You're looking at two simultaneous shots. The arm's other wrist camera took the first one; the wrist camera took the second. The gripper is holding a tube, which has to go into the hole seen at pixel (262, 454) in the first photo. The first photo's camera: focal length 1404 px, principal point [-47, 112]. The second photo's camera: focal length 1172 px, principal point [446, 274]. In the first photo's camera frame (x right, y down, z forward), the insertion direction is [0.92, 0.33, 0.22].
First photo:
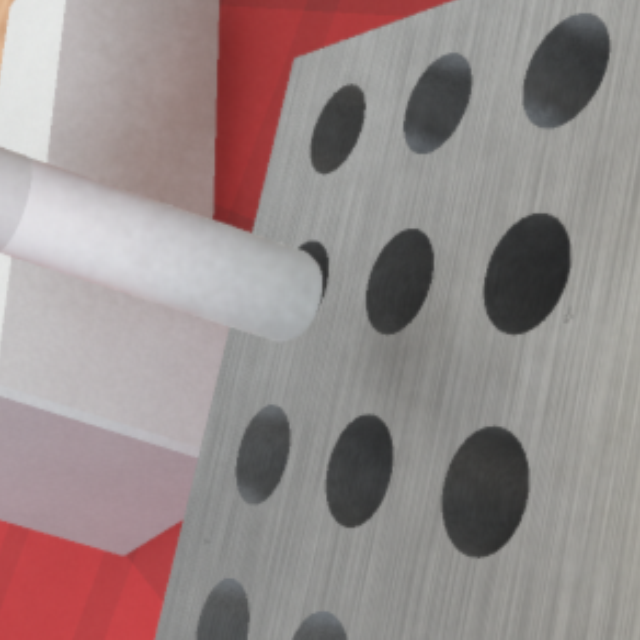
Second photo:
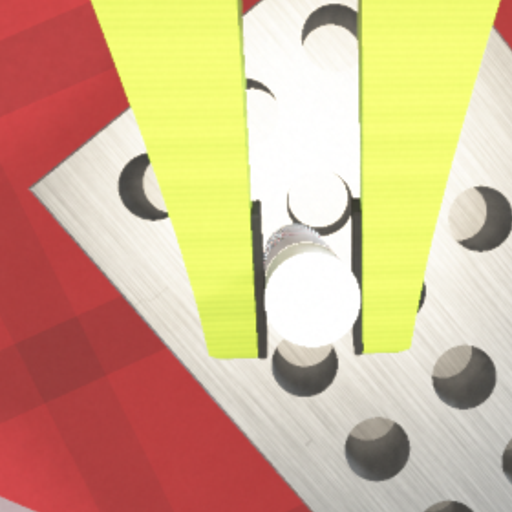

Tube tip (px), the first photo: [297, 298]
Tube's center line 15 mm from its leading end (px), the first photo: [154, 251]
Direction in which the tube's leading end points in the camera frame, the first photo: [0.91, 0.31, 0.25]
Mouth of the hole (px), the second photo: [304, 364]
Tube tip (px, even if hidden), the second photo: [294, 253]
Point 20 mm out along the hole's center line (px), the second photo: [304, 390]
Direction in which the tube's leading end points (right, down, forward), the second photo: [-0.16, -0.09, 0.98]
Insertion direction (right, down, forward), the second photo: [-0.12, -0.09, 0.99]
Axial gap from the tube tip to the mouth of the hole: 5 mm
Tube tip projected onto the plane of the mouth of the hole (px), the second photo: [295, 250]
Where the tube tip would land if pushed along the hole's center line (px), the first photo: [346, 315]

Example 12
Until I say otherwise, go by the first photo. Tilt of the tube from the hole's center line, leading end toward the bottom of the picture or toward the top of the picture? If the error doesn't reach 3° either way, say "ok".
ok

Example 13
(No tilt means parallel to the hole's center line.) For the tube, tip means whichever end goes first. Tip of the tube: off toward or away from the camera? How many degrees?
Away, 1.9°

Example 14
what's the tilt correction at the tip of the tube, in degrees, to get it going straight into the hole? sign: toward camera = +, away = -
+1.9°

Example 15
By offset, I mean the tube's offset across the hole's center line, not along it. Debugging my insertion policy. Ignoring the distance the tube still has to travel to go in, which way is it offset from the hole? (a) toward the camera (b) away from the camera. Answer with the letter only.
a

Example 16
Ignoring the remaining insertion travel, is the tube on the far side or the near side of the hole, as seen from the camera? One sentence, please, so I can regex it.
It is on the near side.

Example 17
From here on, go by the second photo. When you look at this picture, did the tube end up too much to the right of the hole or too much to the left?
left

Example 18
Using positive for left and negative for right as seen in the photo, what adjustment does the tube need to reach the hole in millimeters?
-1 mm

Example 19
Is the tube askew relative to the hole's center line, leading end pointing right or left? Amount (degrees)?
2.1° left

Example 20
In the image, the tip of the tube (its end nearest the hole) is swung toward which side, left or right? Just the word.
left

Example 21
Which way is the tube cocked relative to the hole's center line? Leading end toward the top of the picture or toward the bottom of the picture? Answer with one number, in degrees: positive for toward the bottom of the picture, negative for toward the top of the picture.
0.3

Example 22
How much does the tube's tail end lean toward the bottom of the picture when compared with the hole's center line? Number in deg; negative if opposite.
-0.3
